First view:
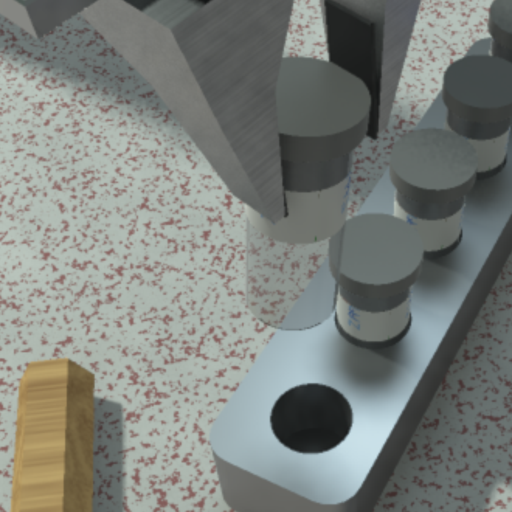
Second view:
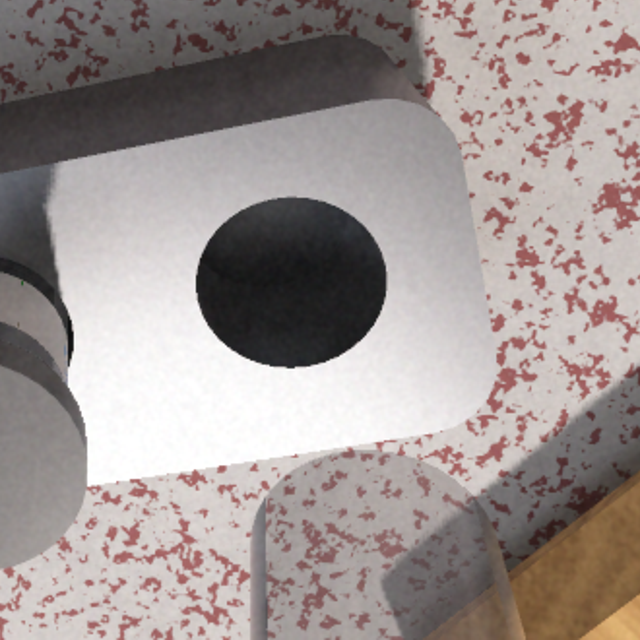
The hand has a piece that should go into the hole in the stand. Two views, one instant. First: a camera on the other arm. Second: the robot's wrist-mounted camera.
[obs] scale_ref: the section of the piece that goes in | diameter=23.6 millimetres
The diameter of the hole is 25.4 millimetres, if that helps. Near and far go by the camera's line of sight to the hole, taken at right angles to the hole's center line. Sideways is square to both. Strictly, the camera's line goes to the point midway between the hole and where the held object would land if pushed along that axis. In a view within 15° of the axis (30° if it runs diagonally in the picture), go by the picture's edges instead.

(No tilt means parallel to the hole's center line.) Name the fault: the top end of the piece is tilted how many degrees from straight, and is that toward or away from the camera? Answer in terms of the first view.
4.8 degrees away from the camera
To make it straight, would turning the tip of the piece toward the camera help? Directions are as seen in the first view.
No
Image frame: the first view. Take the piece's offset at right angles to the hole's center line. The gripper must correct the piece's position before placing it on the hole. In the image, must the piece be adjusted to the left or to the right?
To the right
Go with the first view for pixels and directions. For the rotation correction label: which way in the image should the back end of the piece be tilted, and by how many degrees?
Left, 5.2°
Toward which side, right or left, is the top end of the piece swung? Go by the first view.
right
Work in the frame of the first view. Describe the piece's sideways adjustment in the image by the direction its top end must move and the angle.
Left, 5.2°
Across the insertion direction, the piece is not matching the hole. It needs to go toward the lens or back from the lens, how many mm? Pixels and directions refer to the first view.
Toward the lens, 3 mm.
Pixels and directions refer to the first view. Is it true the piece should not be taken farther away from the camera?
Yes
